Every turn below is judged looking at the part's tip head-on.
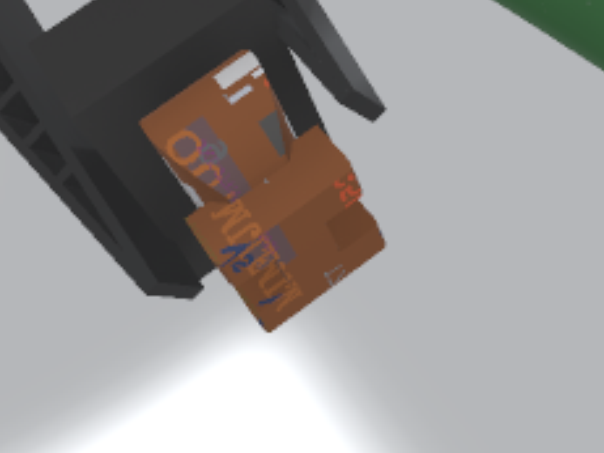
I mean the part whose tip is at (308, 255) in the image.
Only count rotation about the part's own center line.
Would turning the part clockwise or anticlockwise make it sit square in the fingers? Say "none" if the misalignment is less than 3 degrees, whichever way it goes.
anticlockwise
